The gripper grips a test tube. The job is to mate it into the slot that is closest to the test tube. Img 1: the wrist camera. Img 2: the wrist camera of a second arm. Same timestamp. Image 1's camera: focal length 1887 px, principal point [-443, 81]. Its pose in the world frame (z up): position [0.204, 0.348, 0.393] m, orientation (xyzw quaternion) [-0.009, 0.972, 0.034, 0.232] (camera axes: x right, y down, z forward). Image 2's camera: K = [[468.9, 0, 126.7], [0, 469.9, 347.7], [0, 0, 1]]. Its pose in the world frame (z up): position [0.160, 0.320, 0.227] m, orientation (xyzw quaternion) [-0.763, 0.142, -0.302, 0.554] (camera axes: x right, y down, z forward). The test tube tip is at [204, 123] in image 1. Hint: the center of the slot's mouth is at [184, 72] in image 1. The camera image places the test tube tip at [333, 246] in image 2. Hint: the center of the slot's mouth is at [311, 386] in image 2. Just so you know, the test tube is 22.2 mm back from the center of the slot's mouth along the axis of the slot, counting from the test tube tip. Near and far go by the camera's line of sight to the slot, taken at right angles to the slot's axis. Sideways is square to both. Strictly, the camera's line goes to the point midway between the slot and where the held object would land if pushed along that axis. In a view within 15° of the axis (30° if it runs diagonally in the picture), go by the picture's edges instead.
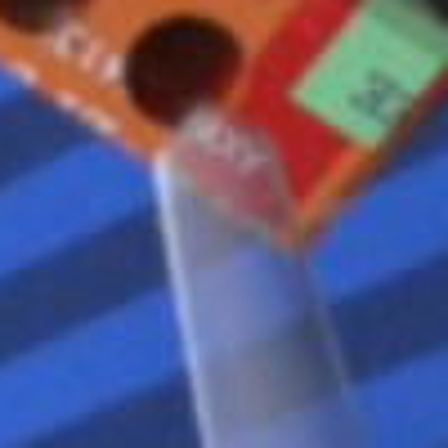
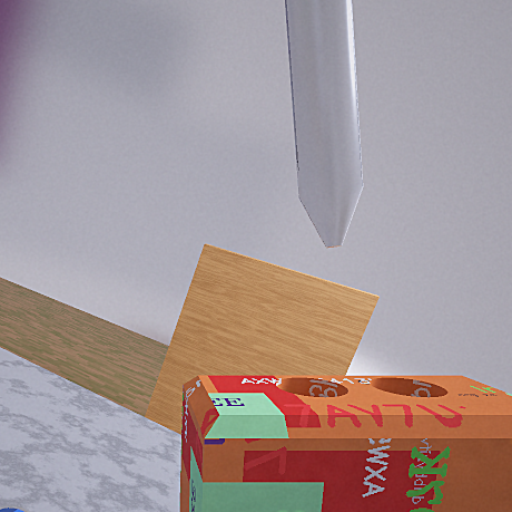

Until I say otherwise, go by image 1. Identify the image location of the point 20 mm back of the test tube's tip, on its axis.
[235, 246]

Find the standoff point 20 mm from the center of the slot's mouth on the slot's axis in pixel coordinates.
[210, 132]

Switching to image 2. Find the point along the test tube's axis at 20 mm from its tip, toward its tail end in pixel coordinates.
[324, 109]

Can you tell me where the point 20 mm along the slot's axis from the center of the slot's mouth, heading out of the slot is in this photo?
[321, 261]

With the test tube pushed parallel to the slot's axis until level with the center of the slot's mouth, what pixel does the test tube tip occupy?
[321, 388]

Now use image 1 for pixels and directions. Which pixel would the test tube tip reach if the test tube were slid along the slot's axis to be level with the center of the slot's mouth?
[177, 58]

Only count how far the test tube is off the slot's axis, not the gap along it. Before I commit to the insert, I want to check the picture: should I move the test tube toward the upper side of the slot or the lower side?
Move it toward the lower side in the picture.

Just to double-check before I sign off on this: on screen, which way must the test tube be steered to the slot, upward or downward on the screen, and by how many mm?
Downward, 1.3 mm

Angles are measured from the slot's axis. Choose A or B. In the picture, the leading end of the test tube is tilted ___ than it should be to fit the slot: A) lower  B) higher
B

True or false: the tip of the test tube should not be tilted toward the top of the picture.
True

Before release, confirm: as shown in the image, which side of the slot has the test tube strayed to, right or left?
Left

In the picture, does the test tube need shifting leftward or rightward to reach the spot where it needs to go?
It needs shifting rightward.

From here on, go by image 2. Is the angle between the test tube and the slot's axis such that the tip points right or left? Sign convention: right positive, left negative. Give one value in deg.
+8

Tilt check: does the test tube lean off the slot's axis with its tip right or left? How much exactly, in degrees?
8° right
